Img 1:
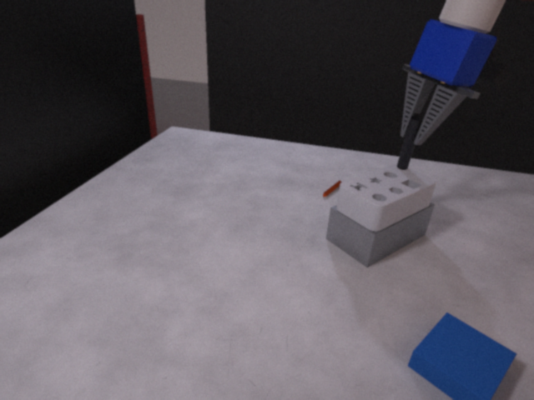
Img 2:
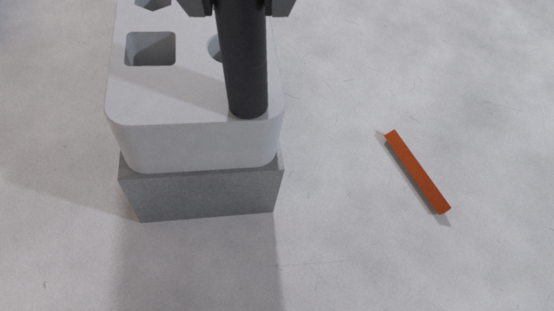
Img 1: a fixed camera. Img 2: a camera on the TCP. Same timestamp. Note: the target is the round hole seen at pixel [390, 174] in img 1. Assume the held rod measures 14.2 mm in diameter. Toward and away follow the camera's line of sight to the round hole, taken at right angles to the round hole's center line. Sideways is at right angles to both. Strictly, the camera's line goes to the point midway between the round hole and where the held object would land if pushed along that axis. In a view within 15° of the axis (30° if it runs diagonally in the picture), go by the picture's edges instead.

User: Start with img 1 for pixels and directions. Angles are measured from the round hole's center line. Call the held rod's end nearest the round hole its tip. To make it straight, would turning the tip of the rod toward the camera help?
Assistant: Yes
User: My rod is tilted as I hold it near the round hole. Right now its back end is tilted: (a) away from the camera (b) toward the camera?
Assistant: b
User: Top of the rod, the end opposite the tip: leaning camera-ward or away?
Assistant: Camera-ward
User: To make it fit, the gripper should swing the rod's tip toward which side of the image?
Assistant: Right
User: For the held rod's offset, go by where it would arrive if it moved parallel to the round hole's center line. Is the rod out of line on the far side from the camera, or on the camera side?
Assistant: On the far side from the camera, 28.4 mm.
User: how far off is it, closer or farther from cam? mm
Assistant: farther, 28.4 mm
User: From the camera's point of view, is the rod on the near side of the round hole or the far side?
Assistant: The far side.
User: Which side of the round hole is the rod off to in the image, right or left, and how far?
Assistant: Right, 11.4 mm
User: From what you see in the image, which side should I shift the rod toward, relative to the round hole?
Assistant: The left
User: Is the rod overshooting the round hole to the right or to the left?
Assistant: right
